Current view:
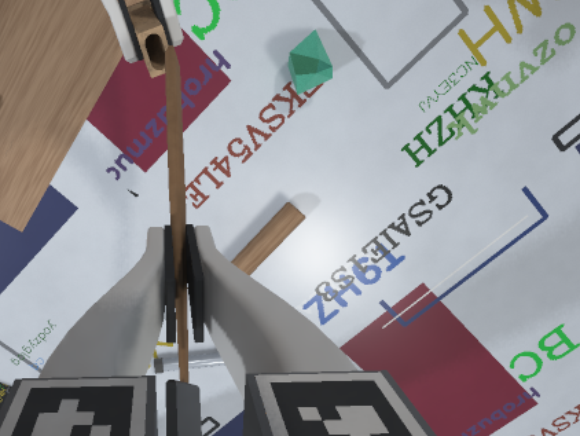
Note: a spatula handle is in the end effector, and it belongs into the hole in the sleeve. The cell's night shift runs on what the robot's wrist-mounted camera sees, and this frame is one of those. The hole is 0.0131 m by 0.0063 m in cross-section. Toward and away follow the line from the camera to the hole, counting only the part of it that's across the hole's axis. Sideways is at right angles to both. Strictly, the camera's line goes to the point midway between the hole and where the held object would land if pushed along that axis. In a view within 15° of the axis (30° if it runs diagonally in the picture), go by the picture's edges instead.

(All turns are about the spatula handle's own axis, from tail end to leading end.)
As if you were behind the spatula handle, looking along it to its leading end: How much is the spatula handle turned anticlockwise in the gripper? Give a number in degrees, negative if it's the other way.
+14
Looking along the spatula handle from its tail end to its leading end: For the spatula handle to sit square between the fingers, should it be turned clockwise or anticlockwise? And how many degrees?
14° clockwise
